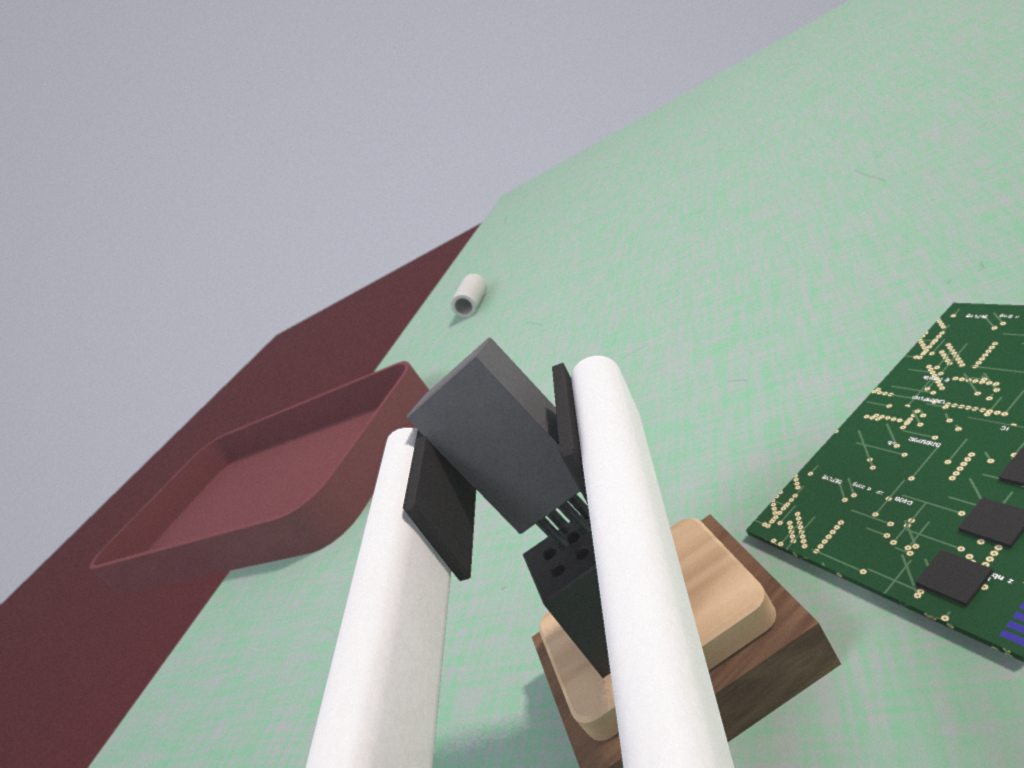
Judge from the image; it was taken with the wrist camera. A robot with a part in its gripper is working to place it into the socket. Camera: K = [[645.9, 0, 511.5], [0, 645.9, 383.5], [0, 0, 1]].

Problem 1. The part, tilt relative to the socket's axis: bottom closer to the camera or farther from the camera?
Closer
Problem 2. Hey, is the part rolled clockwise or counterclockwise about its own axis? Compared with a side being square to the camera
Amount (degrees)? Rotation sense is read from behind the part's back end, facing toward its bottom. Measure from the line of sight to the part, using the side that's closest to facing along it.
Clockwise, 24 deg
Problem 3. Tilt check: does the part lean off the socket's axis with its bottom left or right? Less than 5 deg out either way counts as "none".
Right
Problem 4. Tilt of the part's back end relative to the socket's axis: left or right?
Left
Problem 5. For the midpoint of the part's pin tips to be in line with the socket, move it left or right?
Left
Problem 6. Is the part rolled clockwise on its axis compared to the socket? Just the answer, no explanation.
Yes
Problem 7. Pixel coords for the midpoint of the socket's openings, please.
(577, 545)
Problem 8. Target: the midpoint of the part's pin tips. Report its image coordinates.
(588, 522)
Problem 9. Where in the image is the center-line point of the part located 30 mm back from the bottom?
(470, 398)
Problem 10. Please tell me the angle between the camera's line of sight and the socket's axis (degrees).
52 deg
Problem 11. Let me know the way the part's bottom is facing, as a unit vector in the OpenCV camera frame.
[0.68, 0.72, 0.13]
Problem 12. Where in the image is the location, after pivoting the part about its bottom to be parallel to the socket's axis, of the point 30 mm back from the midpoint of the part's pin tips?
(496, 392)
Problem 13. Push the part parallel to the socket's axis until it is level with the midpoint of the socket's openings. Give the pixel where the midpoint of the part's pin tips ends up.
(596, 534)
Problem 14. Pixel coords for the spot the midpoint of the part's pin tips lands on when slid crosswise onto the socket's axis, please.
(568, 533)
